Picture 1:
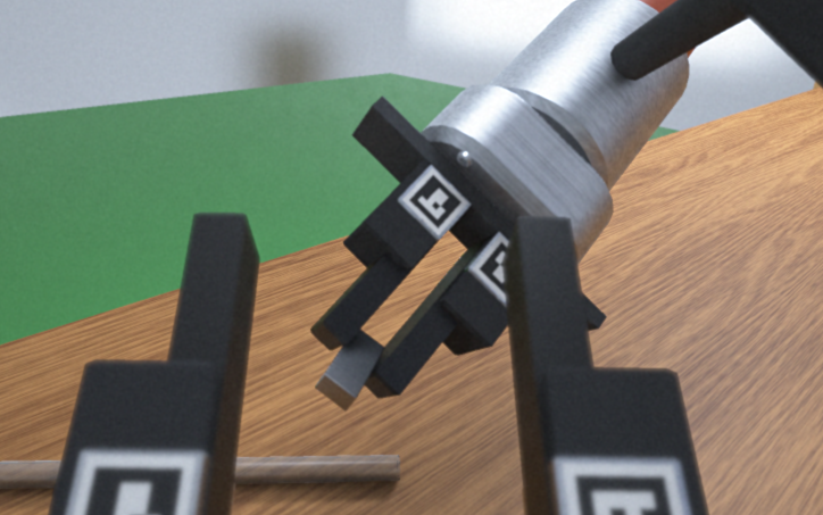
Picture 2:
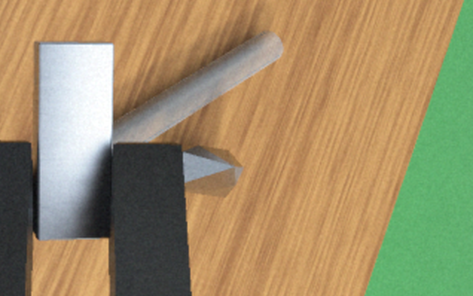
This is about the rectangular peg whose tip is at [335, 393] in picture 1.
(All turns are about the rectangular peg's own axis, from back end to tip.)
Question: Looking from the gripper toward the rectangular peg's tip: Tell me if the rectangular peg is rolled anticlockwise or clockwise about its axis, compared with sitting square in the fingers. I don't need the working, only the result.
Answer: clockwise
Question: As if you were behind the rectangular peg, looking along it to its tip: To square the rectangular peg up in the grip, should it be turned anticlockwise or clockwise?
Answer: anticlockwise
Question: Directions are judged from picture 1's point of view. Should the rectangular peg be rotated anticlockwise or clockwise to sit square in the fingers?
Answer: clockwise
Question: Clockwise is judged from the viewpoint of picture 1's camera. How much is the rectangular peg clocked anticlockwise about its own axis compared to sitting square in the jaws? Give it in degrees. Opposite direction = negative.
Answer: 9.0
